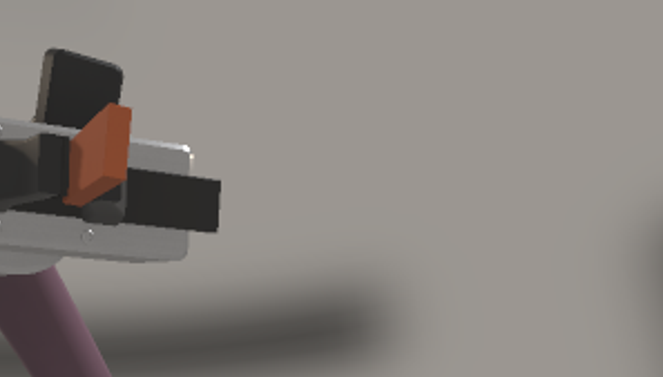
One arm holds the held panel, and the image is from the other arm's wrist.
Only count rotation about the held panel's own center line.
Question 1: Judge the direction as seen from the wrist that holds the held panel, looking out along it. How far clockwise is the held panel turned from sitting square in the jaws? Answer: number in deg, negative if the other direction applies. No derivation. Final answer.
-4
